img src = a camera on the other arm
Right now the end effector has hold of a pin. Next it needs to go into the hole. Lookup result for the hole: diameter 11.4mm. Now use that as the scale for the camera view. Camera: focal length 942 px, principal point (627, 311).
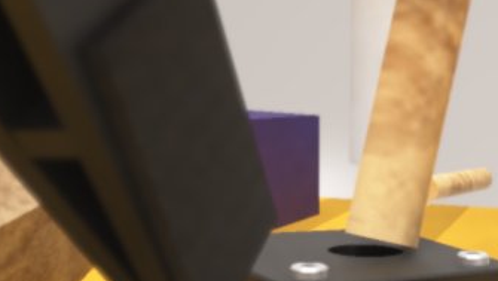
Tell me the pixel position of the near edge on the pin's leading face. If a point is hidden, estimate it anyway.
(382, 240)
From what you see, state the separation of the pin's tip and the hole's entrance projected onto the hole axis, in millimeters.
2 mm
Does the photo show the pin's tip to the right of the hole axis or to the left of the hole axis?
right
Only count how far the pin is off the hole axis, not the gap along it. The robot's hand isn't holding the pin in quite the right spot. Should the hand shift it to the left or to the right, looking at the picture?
It should shift it to the left.
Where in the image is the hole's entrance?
(365, 250)
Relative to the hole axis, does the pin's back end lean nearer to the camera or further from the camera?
further
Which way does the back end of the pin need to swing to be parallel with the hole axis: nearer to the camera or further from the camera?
nearer
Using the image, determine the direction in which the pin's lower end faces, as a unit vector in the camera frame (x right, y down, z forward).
[-0.22, 0.98, 0.01]
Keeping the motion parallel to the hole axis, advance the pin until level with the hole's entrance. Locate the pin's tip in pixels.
(381, 250)
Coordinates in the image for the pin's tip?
(381, 240)
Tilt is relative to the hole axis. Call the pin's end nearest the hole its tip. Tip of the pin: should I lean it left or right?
Right.
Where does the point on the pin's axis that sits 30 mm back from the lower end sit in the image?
(422, 51)
